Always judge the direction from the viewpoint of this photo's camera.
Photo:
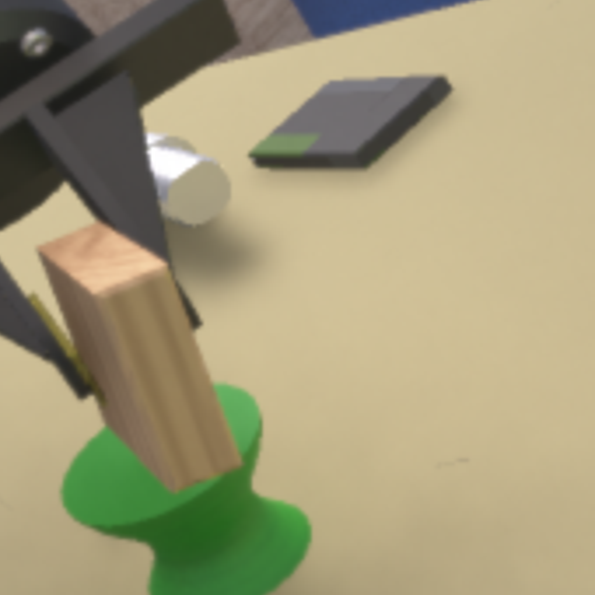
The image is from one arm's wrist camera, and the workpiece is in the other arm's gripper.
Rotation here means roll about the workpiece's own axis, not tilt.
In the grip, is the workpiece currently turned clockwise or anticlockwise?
Clockwise
